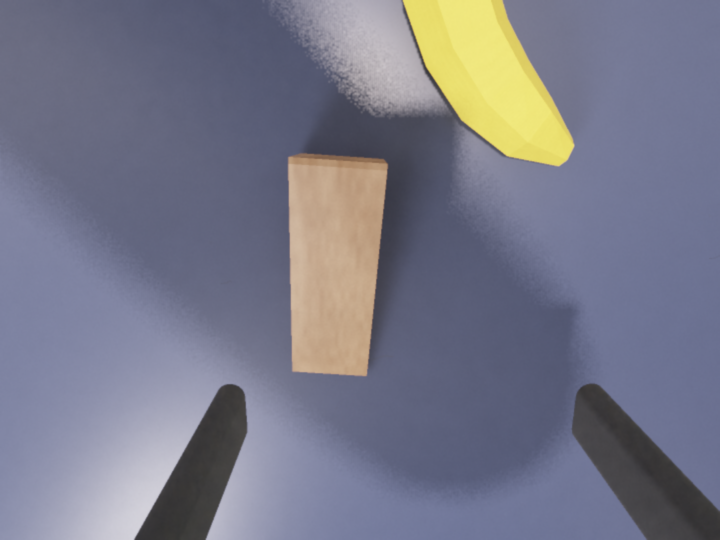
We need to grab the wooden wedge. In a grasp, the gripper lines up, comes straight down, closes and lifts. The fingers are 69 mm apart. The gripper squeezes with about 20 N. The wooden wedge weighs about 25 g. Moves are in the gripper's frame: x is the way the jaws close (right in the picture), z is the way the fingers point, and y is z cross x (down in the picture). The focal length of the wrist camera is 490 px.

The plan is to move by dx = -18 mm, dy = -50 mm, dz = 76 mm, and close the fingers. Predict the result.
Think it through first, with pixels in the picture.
Open fingertips: [237, 157] and [442, 156]
Their height above the table: 10 mm
Way in: clear.
The fingers overlap it by 21 mm from their tips.
Width at the pads: 29 mm
Once gripped, the pads press on it head-on.
Weight: about 25 g
Center of mass: [336, 245], 29 mm horizontally from the middle of where it's gripped
The pads can hold that.
Answer: It's held firmly, and lifts cleanly.

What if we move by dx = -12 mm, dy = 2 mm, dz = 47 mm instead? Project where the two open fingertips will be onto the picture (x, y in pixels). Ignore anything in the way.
[244, 333] and [469, 332]

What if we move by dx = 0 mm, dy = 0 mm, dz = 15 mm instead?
[262, 375] and [545, 375]
